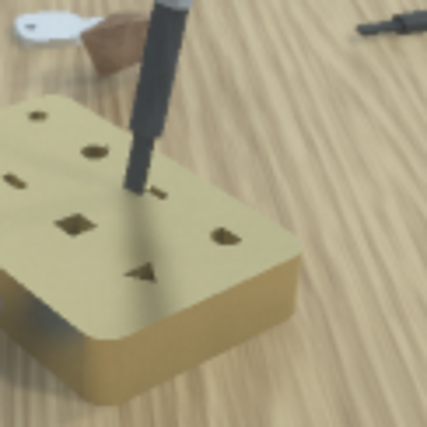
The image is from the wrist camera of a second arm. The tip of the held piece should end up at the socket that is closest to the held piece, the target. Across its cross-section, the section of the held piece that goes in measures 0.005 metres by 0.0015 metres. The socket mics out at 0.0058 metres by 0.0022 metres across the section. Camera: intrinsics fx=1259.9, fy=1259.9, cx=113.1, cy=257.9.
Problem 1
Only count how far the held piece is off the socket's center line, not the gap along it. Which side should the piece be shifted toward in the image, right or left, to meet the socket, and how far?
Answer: Right, 5.0 mm

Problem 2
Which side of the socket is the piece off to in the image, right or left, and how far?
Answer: Left, 5.0 mm

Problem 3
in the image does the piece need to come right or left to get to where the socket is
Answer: right

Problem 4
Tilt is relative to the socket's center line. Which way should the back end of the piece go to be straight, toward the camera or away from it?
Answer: Toward the camera, by 8°.

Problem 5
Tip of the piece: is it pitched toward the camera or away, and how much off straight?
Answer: Toward, 8°

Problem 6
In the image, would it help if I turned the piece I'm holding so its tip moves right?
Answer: Yes
